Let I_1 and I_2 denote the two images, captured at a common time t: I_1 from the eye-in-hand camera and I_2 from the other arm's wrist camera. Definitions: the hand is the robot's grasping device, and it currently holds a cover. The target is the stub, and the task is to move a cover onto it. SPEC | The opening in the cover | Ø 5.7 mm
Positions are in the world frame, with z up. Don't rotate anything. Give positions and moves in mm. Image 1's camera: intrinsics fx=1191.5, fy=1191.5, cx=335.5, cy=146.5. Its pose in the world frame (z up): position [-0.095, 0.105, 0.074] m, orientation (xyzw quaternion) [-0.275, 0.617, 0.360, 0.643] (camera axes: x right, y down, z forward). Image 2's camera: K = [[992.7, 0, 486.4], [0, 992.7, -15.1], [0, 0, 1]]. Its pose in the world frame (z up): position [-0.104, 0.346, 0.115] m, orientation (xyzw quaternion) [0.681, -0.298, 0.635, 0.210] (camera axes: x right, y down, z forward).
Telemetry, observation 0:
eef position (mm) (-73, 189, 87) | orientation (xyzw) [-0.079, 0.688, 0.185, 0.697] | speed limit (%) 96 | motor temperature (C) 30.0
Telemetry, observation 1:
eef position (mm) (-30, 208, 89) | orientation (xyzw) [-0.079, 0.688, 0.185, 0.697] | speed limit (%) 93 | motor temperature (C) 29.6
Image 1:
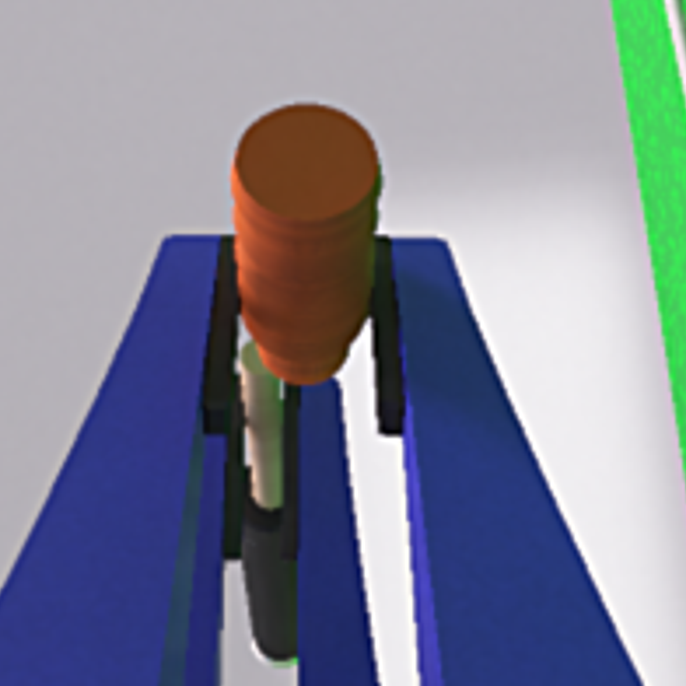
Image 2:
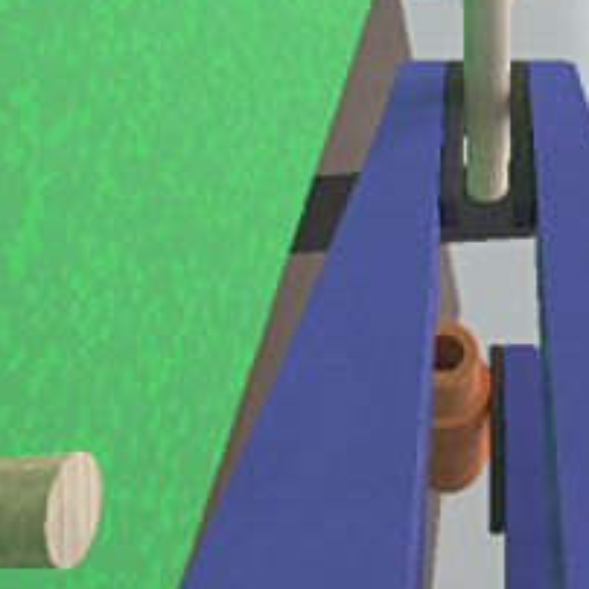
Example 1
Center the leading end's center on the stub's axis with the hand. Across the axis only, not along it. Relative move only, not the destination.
(11, -1, 6)
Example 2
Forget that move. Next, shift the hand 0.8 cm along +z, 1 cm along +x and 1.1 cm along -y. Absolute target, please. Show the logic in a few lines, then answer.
Now at (-30, 208, 89)
Move by (10, -11, 8)
x: -30 + 10 = -20
y: 208 - 11 = 197
z: 89 + 8 = 97
So: (-20, 197, 97)
